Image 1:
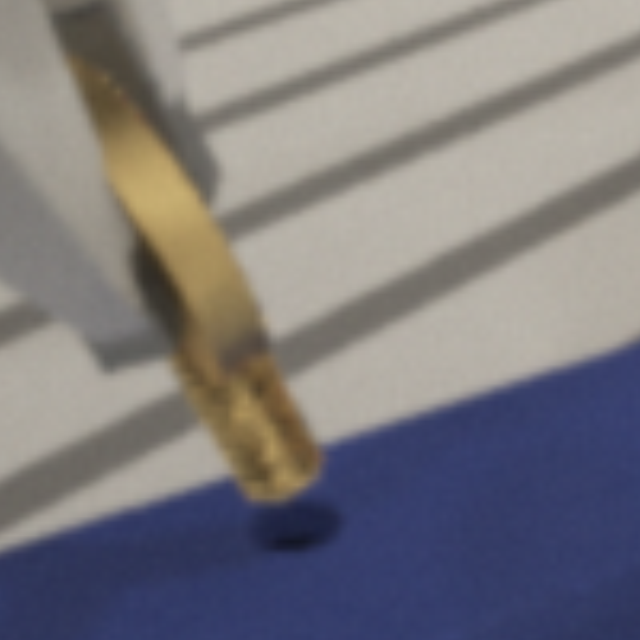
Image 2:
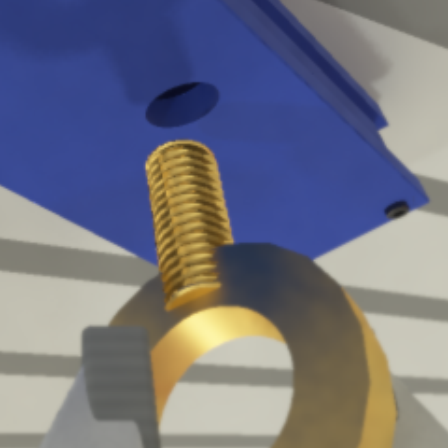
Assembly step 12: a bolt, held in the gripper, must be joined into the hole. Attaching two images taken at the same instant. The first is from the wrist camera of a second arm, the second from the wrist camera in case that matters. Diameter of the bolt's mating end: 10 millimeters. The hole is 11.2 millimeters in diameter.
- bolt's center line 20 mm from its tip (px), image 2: [201, 284]
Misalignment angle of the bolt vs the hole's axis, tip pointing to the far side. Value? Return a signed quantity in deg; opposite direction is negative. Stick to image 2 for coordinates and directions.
+20
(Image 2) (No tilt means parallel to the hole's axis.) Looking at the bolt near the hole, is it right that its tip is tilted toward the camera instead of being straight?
No
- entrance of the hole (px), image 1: [294, 525]
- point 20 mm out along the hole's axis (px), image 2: [232, 234]
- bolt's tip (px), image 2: [180, 164]
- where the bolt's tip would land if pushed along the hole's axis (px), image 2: [161, 109]
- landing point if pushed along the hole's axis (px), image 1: [290, 541]
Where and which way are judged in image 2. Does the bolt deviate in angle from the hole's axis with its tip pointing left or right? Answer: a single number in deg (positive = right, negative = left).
+7
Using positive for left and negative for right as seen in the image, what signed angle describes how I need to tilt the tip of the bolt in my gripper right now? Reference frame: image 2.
7°
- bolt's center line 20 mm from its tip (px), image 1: [208, 340]
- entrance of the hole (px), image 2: [182, 105]
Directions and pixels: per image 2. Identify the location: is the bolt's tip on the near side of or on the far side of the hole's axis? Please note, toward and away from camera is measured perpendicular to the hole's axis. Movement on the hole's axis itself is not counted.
near side
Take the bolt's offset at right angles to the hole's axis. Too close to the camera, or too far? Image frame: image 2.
Too close.
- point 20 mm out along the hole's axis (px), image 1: [279, 370]
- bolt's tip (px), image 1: [283, 472]
